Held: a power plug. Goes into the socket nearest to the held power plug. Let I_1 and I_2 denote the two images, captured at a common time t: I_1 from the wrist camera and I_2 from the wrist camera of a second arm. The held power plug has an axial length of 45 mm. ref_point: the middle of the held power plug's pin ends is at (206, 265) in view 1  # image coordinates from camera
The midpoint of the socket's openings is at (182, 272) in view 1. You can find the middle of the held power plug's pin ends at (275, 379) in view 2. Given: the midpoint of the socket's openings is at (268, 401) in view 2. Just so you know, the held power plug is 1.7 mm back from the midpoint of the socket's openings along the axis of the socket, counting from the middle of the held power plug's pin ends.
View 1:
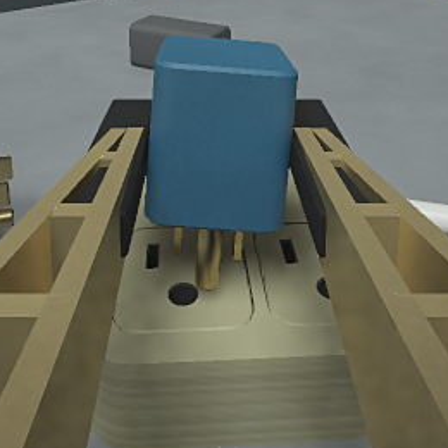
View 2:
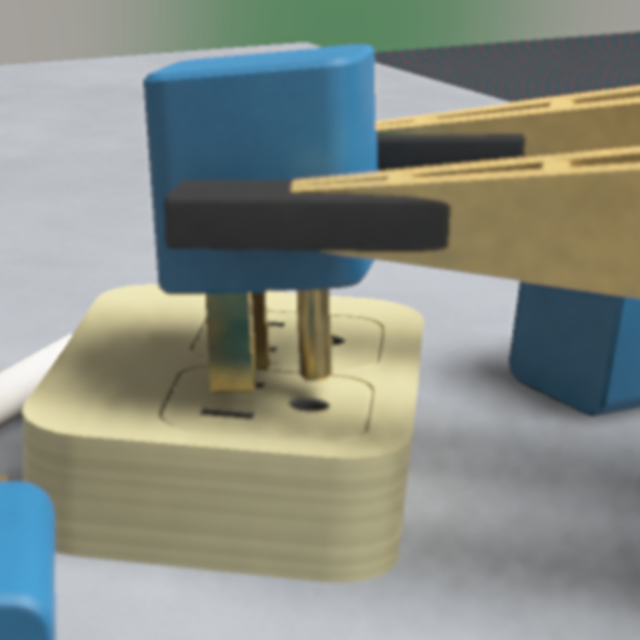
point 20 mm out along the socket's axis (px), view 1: (182, 184)
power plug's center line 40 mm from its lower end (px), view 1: (222, 74)
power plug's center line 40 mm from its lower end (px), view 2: (261, 95)
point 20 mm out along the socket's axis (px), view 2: (277, 265)
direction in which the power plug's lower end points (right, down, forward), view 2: [0.10, 0.92, 0.37]
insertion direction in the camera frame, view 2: [0.00, 0.88, 0.47]
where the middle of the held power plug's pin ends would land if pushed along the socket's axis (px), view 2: (275, 390)
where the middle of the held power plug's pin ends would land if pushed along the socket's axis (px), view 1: (206, 272)

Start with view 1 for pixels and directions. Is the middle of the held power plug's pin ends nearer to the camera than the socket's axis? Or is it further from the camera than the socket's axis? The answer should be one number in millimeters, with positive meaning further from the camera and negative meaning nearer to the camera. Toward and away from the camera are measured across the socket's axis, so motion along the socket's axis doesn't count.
0

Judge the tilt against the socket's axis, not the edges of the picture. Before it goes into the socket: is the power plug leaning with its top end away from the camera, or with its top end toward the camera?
away

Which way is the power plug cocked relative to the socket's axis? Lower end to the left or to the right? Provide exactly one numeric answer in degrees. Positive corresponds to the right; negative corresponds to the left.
-5

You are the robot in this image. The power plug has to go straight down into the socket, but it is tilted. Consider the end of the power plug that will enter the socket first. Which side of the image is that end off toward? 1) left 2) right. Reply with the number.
1

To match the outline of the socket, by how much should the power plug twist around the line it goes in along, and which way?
Anticlockwise, 3°.
